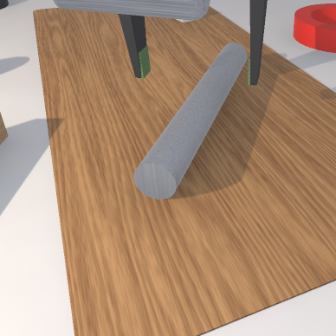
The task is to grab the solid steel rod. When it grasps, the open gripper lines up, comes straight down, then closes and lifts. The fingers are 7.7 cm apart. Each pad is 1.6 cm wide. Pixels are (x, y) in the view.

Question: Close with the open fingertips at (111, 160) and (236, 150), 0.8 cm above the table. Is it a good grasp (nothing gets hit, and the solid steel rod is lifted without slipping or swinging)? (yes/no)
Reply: no
